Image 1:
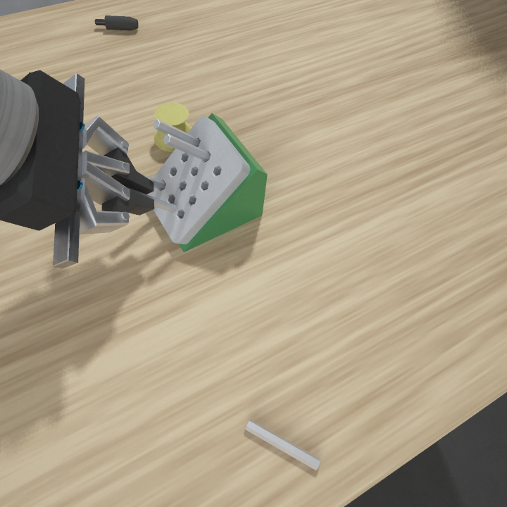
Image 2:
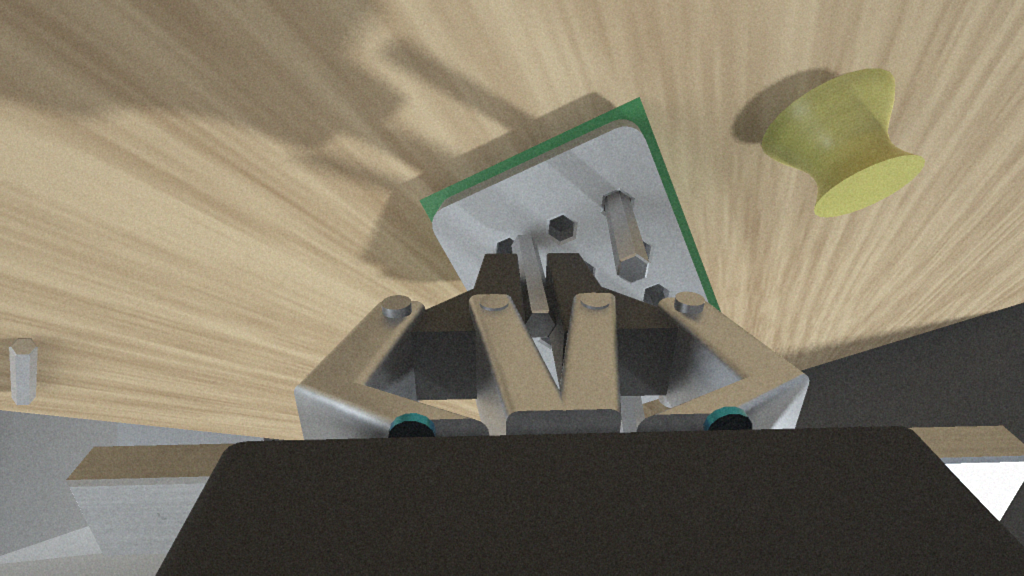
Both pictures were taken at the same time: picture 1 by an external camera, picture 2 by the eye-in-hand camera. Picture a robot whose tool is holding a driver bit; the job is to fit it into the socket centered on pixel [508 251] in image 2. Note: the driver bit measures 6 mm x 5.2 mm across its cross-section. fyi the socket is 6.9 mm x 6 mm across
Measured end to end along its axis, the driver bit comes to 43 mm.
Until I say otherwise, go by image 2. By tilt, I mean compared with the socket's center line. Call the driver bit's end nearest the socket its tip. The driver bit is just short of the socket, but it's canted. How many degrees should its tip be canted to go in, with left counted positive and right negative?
-7°
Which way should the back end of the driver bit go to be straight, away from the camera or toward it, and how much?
Away from the camera, 5 degrees.
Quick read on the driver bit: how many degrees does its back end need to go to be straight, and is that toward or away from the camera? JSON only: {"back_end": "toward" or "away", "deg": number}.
{"back_end": "away", "deg": 5}
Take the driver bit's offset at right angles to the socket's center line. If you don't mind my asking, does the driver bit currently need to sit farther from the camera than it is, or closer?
farther
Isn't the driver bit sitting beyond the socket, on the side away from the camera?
No
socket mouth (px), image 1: [180, 213]
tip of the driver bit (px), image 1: [174, 209]
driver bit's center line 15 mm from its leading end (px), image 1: [156, 202]
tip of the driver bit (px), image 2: [524, 244]
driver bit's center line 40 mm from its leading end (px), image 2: [538, 318]
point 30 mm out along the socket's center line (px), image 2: [494, 310]
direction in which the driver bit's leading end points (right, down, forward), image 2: [-0.04, -0.39, 0.92]
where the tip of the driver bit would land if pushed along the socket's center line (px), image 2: [524, 241]
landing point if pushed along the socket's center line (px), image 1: [176, 209]
